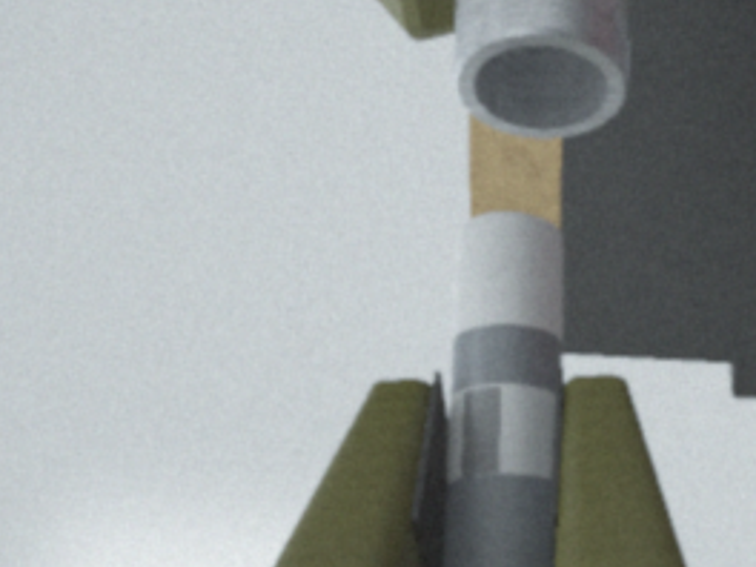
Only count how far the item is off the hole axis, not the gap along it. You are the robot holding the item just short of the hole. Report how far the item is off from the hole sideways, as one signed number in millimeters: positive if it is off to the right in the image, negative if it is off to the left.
-2 mm

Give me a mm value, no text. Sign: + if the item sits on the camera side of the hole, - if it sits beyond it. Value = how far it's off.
-23

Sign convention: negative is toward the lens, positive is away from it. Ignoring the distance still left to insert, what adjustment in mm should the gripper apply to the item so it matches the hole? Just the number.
-23

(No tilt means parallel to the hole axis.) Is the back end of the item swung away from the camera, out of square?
Yes

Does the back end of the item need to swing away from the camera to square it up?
No

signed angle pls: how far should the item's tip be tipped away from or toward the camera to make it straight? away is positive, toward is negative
+4°
